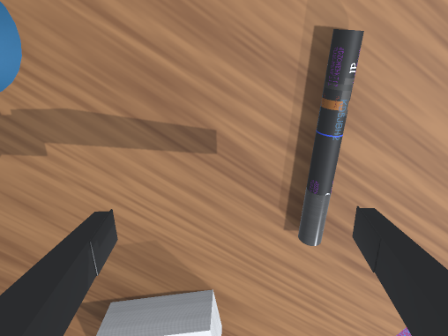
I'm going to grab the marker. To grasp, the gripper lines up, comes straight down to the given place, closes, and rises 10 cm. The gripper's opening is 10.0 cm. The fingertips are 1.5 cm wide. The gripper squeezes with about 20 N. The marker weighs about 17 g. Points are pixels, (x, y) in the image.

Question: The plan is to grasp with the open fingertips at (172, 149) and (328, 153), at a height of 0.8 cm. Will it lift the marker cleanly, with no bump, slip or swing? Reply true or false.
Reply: false
